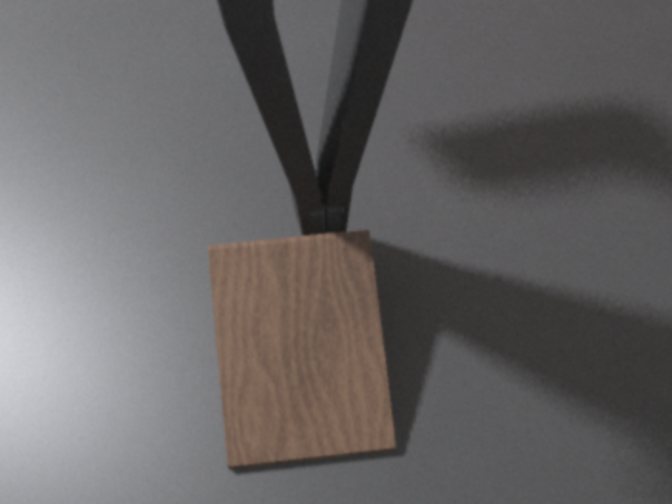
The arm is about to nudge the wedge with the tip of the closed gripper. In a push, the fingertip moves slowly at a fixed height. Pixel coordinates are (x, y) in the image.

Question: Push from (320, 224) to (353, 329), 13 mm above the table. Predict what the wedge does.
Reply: It slides, and turns clockwise by about 40° (seen from above).
